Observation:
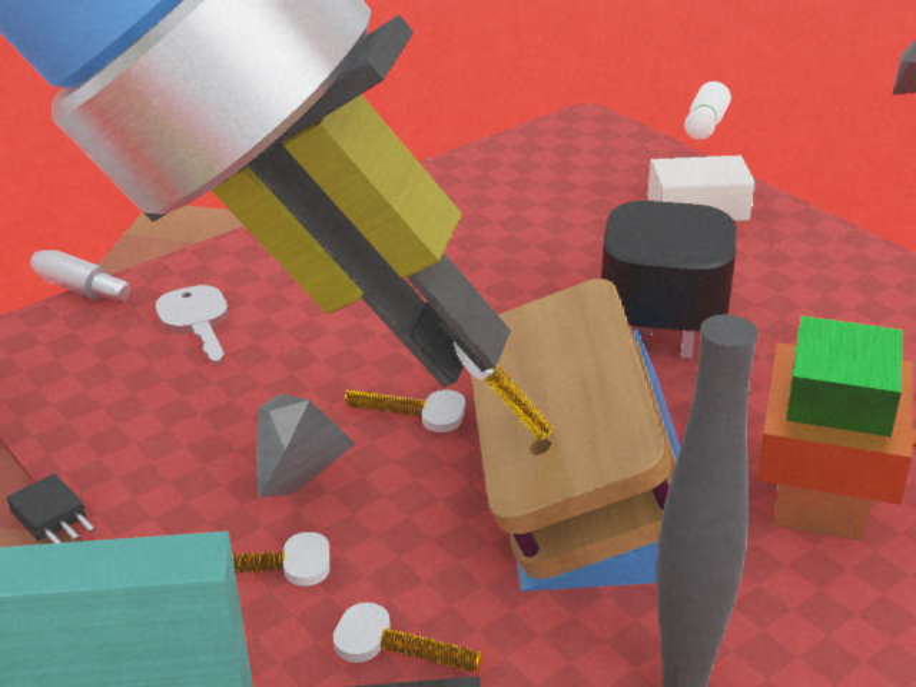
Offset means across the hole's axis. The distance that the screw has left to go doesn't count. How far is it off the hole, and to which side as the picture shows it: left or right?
3.1 mm to the right

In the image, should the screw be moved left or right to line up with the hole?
Left

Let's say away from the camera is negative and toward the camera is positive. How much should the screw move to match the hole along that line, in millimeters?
+2.1 mm

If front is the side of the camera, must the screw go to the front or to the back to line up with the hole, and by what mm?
To the front, 2.1 mm.

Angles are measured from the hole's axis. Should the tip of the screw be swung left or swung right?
It should be swung left.

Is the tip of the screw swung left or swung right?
It's swung right.

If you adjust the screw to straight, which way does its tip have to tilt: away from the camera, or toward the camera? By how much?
Away from the camera, 9 degrees

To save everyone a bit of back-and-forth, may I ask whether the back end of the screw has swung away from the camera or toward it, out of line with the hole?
Away

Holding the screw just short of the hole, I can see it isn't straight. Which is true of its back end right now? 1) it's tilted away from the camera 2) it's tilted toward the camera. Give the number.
1
